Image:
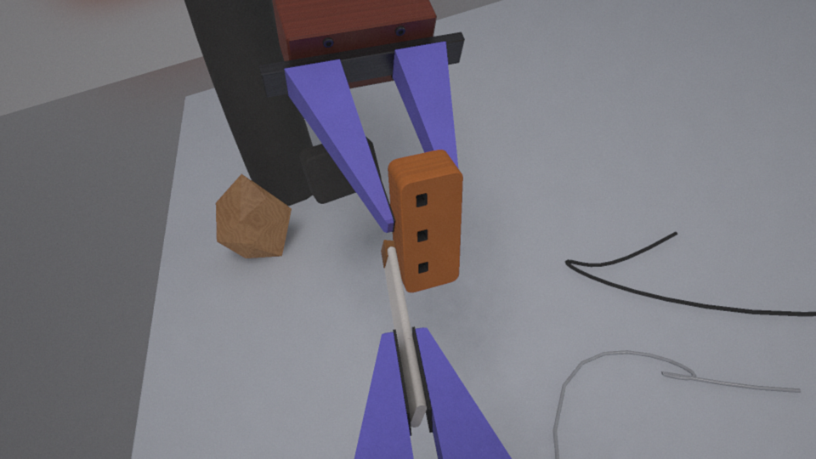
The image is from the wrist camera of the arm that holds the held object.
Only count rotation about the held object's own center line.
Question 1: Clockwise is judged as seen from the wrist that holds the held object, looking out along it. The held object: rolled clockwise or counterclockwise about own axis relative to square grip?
Clockwise
